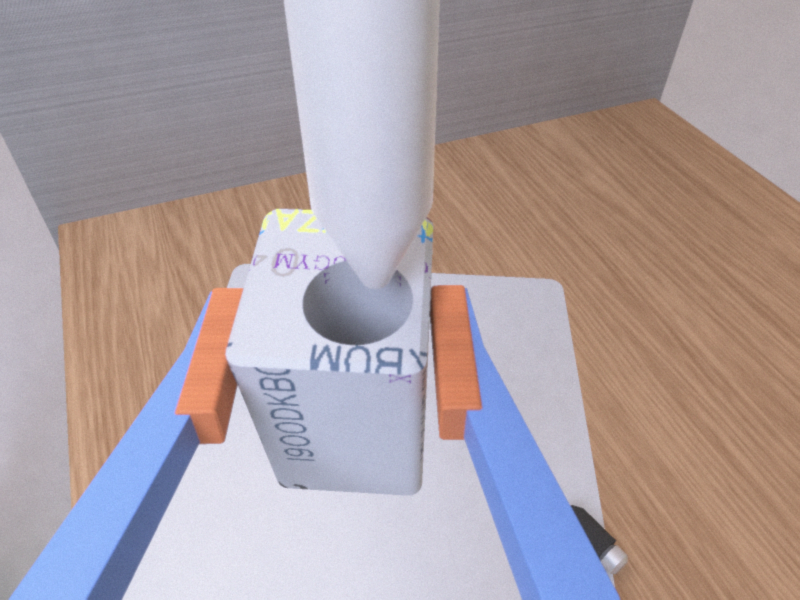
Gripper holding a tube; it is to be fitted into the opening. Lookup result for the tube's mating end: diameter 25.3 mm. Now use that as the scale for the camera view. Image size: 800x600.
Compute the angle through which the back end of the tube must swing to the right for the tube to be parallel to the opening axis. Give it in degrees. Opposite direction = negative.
-1
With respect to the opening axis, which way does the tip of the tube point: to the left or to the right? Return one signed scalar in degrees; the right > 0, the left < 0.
-1
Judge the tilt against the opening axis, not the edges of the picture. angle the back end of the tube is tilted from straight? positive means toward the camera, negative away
-7°
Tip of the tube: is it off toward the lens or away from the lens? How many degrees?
Toward the lens, 7°
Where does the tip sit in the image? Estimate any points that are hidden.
(375, 279)
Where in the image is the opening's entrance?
(357, 299)
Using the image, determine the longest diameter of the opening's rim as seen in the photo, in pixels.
111 px
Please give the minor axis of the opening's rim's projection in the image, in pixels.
86 px
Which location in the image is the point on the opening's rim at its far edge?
(354, 259)
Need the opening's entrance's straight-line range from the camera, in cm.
15.2 cm
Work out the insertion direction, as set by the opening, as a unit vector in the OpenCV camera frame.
[0.01, 0.62, 0.78]
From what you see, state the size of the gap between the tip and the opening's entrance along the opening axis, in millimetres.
6.6 mm
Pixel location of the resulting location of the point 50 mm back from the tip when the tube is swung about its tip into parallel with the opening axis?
(363, 89)
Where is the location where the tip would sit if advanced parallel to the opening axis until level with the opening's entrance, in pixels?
(376, 297)
